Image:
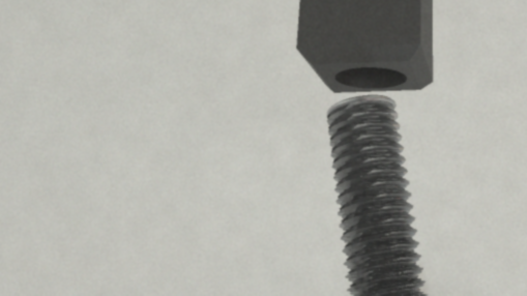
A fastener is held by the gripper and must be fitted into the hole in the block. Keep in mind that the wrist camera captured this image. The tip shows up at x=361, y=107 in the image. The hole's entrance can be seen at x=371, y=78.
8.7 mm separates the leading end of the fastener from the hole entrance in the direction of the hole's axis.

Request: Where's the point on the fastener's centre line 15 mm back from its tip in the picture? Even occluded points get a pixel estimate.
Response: x=373, y=196
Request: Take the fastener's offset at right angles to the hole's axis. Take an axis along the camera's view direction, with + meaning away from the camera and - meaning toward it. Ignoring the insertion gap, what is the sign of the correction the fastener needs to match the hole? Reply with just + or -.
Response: +
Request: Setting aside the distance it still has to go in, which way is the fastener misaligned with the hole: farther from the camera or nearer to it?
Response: Nearer
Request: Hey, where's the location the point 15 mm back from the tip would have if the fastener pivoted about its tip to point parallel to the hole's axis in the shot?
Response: x=357, y=199
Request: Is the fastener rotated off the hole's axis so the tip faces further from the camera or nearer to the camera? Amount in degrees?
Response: 5.1 degrees further
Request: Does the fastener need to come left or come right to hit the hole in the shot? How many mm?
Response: Right, 2 mm
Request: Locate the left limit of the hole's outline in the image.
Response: x=334, y=77
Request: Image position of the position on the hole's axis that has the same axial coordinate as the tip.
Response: x=369, y=124
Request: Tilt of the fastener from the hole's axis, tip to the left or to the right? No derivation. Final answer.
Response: left
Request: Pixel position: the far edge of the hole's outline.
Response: x=370, y=88
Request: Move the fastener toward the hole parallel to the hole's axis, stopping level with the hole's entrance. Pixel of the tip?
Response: x=362, y=57
